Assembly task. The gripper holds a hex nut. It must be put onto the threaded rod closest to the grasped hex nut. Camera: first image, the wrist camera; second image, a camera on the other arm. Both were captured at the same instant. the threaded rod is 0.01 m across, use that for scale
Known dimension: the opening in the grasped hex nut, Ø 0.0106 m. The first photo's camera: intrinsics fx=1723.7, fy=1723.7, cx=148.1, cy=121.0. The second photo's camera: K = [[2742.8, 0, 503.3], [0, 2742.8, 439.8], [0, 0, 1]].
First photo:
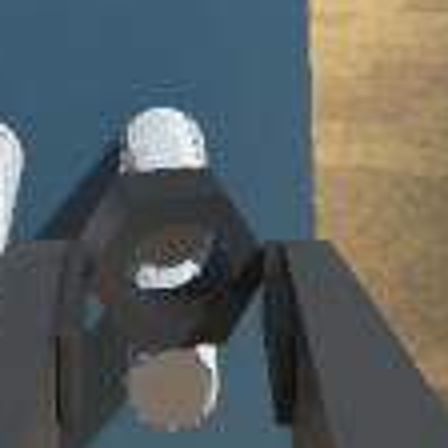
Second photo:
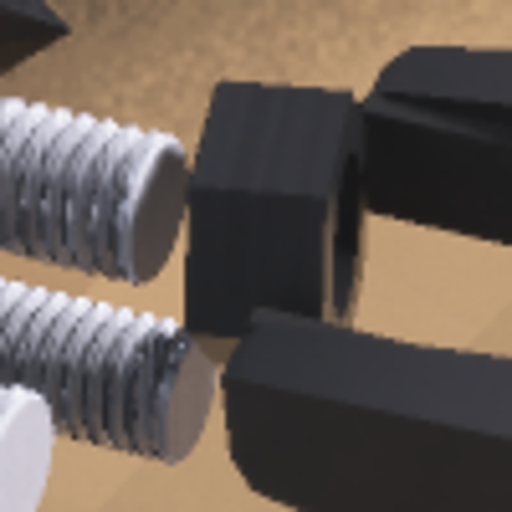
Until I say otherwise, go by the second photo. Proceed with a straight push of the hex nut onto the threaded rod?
Not yet. Tilt the hex nut's tail end 9° toward the bottom of the picture and 7° toward the viewer, pivoting on its leading end. Then push it straight on.

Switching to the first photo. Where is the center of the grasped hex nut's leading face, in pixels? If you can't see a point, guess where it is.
[162, 241]

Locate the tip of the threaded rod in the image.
[162, 227]

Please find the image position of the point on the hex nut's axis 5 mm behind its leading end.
[172, 260]

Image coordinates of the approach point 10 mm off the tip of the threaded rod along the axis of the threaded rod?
[162, 266]

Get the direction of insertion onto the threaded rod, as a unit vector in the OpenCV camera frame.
[0.01, -0.32, 0.95]

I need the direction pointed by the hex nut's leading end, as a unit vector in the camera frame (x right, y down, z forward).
[-0.19, -0.31, 0.93]

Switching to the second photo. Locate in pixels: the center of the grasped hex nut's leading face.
[212, 225]

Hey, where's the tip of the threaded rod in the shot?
[160, 212]

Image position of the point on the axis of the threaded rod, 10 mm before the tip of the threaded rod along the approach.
[309, 248]

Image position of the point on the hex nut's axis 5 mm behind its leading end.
[291, 231]

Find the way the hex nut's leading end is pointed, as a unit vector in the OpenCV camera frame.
[-0.99, -0.09, 0.09]

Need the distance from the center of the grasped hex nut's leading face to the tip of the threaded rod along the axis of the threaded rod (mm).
3.5 mm

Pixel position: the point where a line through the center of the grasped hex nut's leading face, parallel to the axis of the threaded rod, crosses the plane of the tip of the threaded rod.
[160, 212]

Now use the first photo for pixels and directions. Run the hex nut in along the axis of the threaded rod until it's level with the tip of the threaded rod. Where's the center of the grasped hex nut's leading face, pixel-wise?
[162, 228]
